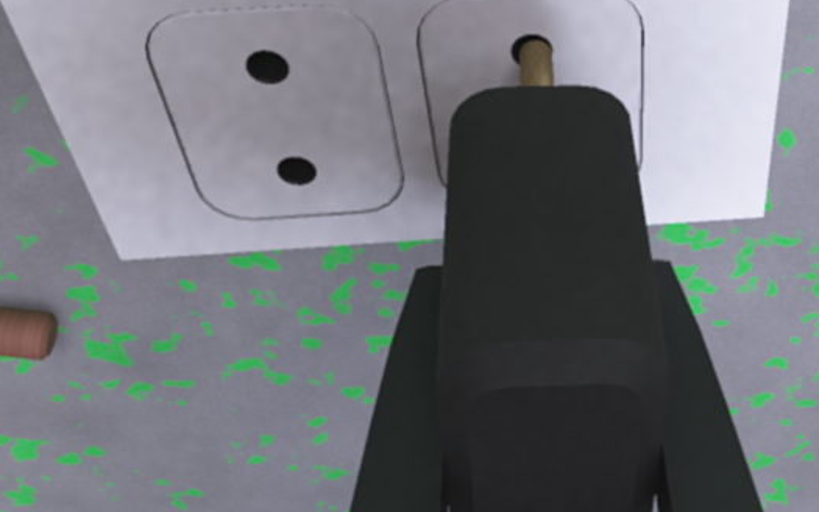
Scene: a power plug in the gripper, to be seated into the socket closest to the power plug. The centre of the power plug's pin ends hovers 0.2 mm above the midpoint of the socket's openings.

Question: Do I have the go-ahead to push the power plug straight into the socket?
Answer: Not yet. Twist the power plug 3° anticlockwise, as seen from its rear end. Then guide it straight in.
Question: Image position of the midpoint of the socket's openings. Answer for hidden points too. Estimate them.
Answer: (535, 105)
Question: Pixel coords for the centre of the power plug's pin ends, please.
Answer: (535, 105)
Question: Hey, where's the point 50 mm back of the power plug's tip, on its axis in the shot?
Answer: (550, 404)
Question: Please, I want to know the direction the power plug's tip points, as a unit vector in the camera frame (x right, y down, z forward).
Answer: [-0.07, -0.65, 0.76]
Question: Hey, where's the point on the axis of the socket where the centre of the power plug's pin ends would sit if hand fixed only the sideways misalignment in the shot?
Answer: (535, 106)
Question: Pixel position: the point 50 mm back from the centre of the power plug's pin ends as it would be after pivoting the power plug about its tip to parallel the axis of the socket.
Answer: (550, 404)
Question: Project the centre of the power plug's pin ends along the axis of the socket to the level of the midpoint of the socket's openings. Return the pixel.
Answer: (535, 105)
